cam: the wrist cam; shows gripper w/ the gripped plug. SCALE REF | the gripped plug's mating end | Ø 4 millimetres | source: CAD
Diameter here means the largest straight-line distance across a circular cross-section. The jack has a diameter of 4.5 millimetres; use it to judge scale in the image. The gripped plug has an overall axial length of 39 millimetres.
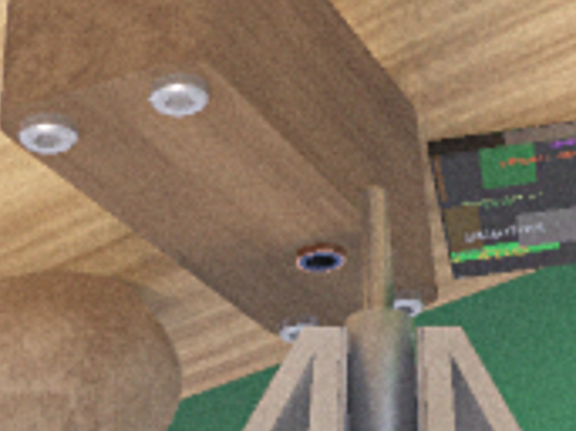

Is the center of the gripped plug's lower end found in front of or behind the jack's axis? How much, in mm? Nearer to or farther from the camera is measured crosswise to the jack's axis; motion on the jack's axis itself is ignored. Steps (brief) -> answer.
Tip at [373, 190], jack at [320, 261]
Gap along the axis ≈ 0.2 mm
Pushed straight in, it lands at [373, 189]
Its miss has a component of 67.2 px toward the viewer
Scale that way ≈ 3.19 px/mm
Offset = 67.2 / 3.19 = 21.1 mm
Answer: In front, 21.1 mm

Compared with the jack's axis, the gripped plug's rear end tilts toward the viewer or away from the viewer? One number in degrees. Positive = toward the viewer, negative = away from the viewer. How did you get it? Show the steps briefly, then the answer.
If it were straight, the gripped plug would be seen about 63° from end-on
It's seen about 63° from end-on
Its rear end leans 63 - 63 = 0°
Answer: 0

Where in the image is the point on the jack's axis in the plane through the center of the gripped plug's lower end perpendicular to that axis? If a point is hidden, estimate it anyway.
[321, 263]

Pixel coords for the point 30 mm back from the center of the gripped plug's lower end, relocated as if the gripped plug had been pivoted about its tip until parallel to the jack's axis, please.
[395, 417]

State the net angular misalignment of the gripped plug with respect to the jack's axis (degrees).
3°
